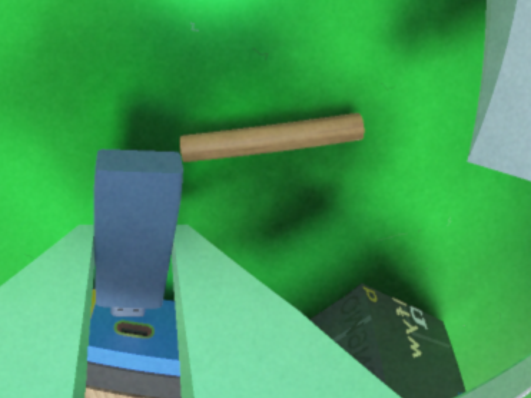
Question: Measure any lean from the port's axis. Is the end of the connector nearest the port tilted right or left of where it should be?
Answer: left

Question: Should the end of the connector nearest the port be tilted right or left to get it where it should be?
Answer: right

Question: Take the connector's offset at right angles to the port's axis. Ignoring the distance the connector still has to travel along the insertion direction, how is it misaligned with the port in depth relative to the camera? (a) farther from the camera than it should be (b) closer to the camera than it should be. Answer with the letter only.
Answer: a

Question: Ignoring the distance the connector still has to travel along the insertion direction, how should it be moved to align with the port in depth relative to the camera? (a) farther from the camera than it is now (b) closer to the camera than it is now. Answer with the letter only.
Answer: b

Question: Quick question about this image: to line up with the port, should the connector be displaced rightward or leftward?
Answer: It should be displaced rightward.

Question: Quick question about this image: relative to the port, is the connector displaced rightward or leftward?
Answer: It's displaced leftward.

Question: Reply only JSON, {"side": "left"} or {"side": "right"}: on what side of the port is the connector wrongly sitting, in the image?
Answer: {"side": "left"}

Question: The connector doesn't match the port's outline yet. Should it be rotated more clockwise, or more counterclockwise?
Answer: It should be rotated more clockwise.

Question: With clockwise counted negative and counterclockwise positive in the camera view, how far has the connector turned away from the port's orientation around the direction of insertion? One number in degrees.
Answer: +10.6°
